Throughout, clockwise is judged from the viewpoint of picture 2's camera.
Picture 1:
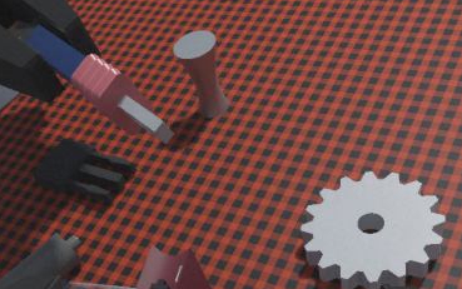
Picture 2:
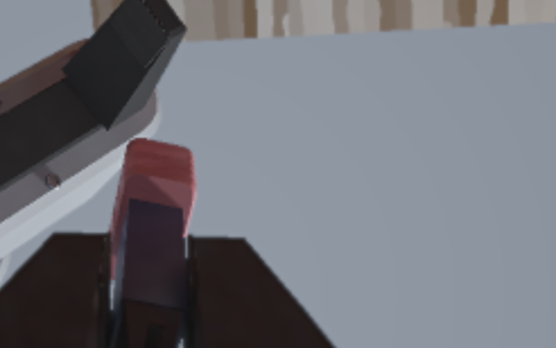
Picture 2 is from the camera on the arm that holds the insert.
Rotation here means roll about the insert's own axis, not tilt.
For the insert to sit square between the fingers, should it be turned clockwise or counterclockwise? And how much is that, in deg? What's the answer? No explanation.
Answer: Counterclockwise, 10 degrees
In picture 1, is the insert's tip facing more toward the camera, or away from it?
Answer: Toward
